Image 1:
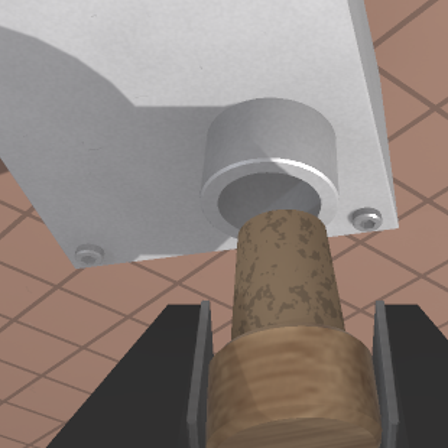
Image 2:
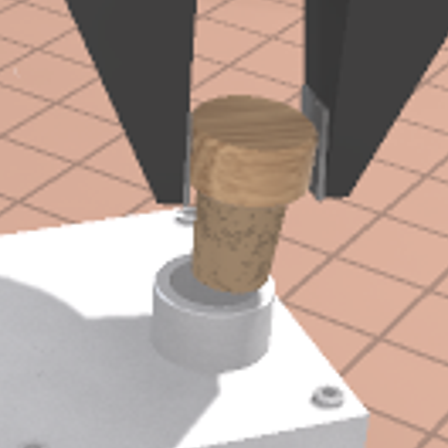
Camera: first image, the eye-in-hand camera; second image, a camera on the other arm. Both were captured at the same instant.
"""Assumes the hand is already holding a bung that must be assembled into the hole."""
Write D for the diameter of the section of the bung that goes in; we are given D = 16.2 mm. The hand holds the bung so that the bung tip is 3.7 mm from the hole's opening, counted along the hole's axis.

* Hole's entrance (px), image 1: (269, 205)
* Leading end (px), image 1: (282, 236)
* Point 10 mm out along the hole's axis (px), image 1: (267, 263)
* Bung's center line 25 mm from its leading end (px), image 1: (292, 407)
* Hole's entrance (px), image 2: (214, 281)
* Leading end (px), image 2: (229, 272)
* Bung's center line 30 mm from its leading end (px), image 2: (253, 124)
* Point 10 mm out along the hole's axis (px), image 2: (218, 235)
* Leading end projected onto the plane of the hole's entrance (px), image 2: (228, 289)
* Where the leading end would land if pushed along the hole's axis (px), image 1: (282, 215)
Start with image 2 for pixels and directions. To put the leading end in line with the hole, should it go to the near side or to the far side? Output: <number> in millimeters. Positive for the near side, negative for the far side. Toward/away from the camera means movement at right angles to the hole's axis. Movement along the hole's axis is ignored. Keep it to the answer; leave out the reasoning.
-2.2
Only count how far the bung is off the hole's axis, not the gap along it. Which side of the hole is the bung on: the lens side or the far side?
the lens side
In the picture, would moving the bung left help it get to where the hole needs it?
Yes
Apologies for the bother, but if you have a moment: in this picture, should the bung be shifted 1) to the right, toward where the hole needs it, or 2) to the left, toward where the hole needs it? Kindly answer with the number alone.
2
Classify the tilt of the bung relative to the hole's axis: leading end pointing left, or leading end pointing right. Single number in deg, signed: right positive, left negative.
-4
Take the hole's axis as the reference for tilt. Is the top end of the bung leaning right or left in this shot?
Right.
